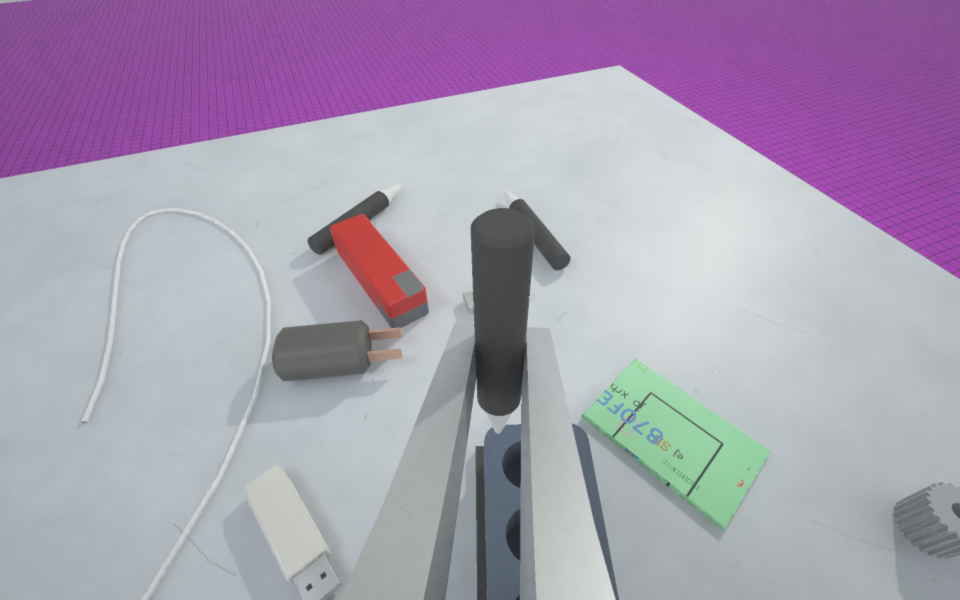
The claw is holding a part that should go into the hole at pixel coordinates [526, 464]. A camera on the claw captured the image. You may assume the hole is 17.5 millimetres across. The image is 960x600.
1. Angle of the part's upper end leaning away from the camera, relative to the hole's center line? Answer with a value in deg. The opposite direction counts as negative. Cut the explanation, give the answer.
3
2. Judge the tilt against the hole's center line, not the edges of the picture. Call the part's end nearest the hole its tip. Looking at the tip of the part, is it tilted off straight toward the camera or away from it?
Toward
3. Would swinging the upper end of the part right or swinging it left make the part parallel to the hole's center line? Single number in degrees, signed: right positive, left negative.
1
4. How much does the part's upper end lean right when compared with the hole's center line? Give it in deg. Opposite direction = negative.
-1
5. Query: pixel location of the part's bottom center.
(498, 430)
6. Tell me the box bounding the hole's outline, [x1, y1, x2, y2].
[502, 440, 551, 489]
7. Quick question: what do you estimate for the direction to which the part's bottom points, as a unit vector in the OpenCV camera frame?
[0.01, 0.71, 0.71]
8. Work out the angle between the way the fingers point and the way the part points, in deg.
70
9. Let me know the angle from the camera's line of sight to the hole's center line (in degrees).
23
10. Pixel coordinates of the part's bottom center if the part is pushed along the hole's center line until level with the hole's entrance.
(496, 462)
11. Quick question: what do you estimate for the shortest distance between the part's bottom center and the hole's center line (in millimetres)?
10.6
